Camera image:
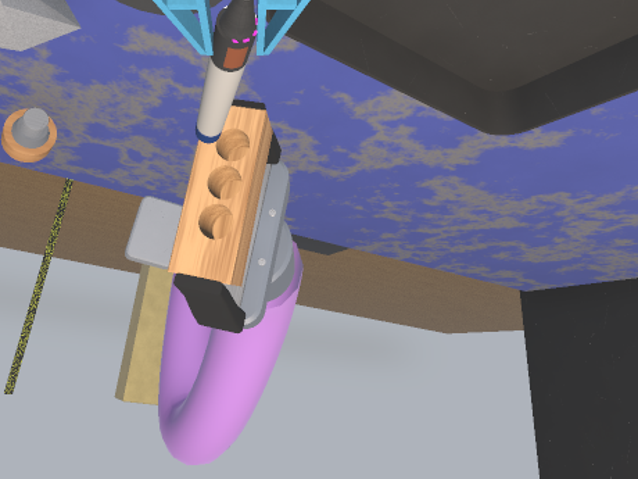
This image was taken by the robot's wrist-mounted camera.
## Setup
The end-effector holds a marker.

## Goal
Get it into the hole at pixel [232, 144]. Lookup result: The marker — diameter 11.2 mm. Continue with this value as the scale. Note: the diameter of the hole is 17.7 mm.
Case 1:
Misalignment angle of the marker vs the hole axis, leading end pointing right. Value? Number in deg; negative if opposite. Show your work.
Leading end at (208, 131)
50 mm back along its center line: (220, 85)
If it were straight, that would be at (175, 83)
The difference has a component of 43.9 px right
At about 2.91 px/mm, that's 43.9 / 2.91 = 15.1 mm
Its rear end leans asin(15.1 / 50) = 18° that way, so its leading end points left
=> -18
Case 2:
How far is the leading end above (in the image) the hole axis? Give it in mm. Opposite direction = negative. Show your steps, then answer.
Leading end at (208, 131), hole at (232, 144)
Gap along the axis ≈ 41.4 mm
Pushed straight in, it lands at (225, 157)
Its miss has a component of 12.6 px down in the image
Scale that way ≈ 1.87 px/mm
Offset = 12.6 / 1.87 = 6.7 mm
=> -6.7
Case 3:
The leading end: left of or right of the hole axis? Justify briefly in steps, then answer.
Leading end at (208, 131), hole at (232, 144)
Gap along the axis ≈ 41.4 mm
Pushed straight in, it lands at (225, 157)
Its miss has a component of 6.8 px left
Scale that way ≈ 1.92 px/mm
Offset = 6.8 / 1.92 = 3.5 mm
=> left
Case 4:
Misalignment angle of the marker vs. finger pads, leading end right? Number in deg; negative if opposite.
-9
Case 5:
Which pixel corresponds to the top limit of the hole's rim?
(232, 128)
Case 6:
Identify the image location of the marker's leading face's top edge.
(208, 121)
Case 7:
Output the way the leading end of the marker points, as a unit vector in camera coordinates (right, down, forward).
[-0.16, 0.26, 0.95]
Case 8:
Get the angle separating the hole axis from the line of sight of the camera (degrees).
20°
